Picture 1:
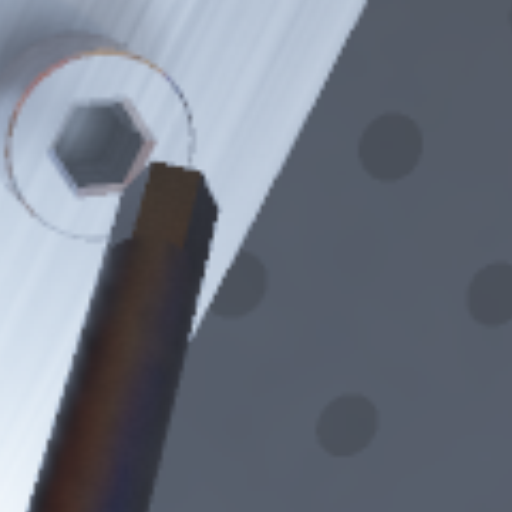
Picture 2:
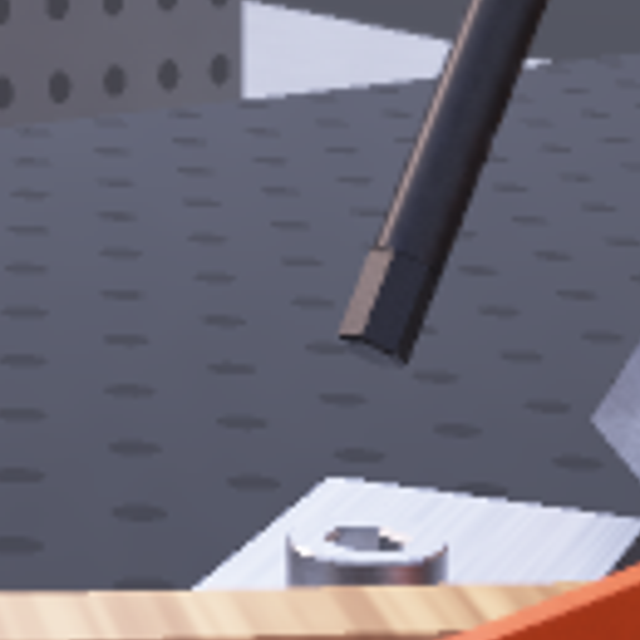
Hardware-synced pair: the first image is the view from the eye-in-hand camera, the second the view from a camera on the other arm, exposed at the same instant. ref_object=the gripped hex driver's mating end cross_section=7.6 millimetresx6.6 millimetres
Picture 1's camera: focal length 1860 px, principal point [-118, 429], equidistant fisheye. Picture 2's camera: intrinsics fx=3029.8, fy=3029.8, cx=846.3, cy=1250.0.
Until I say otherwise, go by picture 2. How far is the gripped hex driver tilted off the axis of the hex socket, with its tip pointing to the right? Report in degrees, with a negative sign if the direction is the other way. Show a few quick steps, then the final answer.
Tip at [370, 354]
30 mm back along its center line: [474, 86]
If it were straight, that would be at [375, 45]
The difference has a component of 102.2 px to the right
At about 10.05 px/mm, that's 102.2 / 10.05 = 10.2 mm
Its rear end leans asin(10.2 / 30) = 20° that way, so its tip points to the left
Answer: -20
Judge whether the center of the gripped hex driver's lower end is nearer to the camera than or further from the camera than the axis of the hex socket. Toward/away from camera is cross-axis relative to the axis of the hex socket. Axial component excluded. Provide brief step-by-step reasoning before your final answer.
Picture 2: tip at [370, 354], hex socket at [368, 538]
Picture 1: tip at [172, 195], hex socket at [102, 147]
Let g be the gap along the axis, d the offset away from picture 2's camera, and s the offset to the right in picture 2
s ≈ 0.0 mm
In picture 2 it looks 18.5 mm out along the axis: 0.96 g + 0.29 d = 18.5
In picture 1 it looks -0.6 mm across the axis (down is positive): 0.86 d + 0.51 s = -0.6
Solving: g = 19.5 mm, d = -0.7 mm
Answer: nearer
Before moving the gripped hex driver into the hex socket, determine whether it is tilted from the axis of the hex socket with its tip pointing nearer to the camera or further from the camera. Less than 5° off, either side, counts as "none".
nearer
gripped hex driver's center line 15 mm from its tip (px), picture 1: [138, 321]
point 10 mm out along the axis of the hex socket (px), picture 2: [369, 444]
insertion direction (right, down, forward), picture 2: [-0.09, 0.87, 0.49]
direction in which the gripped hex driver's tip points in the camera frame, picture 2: [-0.35, 0.94, -0.04]
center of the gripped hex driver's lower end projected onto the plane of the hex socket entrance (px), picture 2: [367, 540]
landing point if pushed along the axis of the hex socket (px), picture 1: [103, 139]
